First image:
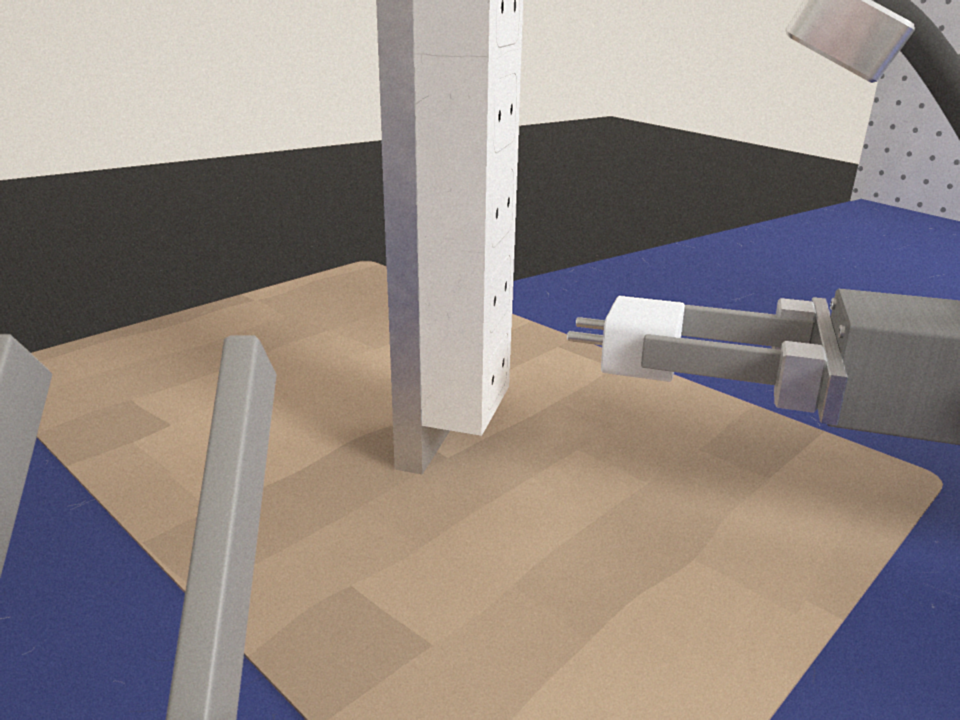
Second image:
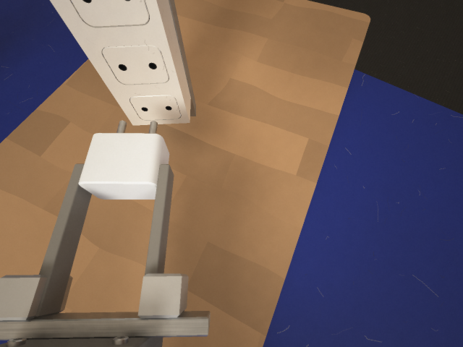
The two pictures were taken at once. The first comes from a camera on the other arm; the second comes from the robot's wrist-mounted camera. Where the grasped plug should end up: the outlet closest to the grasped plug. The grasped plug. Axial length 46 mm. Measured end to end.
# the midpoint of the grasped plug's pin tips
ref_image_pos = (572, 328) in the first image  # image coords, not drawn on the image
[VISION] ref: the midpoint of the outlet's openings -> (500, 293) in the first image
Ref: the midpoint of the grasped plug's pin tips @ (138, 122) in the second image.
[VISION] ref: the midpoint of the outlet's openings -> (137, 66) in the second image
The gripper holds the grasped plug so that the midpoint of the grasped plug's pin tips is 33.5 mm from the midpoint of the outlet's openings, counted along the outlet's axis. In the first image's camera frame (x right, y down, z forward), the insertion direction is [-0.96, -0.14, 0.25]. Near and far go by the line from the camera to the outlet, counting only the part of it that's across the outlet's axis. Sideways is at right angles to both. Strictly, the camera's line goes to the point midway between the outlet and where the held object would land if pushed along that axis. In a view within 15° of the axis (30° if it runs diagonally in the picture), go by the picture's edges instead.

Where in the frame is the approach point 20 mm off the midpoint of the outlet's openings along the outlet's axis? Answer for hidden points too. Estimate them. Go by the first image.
(544, 298)
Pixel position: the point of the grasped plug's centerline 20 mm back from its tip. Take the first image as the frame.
(617, 334)
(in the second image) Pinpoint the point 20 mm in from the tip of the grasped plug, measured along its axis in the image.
(133, 149)
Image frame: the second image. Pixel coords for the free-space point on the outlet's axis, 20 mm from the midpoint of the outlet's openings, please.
(133, 90)
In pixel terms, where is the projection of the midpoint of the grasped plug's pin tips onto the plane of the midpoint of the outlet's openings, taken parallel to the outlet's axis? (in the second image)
(145, 82)
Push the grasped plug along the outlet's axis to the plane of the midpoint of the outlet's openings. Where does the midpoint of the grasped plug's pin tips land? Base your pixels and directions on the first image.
(499, 319)
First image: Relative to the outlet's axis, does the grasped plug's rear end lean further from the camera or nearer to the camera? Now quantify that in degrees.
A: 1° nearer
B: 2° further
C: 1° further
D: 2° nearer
D
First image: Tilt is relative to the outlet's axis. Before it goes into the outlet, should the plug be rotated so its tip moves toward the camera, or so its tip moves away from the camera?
It should be rotated so its tip moves toward the camera.
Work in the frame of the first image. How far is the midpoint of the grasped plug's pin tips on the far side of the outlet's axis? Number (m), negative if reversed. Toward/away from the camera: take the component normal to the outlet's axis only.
+0.0050
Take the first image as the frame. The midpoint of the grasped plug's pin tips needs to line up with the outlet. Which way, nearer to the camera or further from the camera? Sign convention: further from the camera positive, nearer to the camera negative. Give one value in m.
-0.0050
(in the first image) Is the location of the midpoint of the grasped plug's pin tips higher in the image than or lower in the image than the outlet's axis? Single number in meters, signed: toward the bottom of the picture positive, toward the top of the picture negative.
+0.0117
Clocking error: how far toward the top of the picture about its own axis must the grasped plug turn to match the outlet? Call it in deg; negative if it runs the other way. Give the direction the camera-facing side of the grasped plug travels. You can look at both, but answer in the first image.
-3
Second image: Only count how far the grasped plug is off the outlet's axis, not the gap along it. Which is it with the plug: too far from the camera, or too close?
Too far from the camera, 11.2 mm.
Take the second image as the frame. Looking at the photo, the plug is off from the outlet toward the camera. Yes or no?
No
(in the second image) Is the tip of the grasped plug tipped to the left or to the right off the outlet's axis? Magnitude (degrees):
Right, 2°
